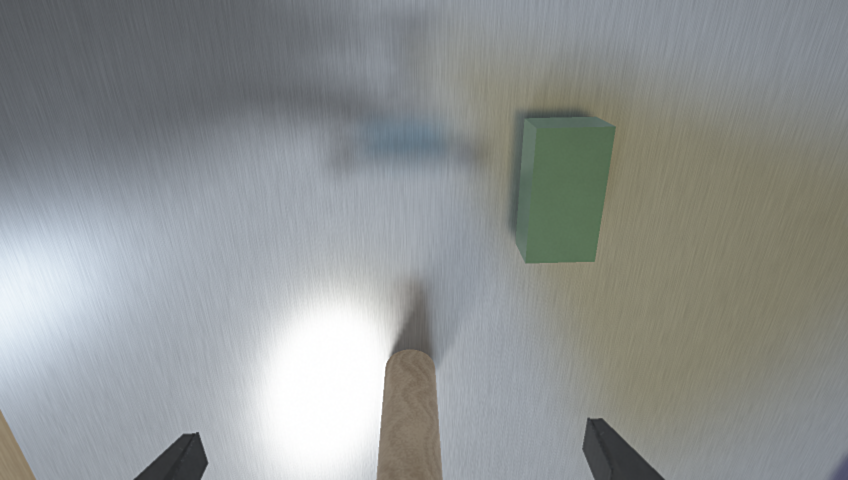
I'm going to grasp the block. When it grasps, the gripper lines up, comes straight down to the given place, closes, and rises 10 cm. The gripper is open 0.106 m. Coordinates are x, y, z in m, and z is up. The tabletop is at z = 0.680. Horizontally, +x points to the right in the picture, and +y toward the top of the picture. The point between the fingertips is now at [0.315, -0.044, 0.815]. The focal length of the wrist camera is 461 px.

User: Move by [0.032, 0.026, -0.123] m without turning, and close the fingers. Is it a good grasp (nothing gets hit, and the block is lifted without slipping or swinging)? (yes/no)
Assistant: no
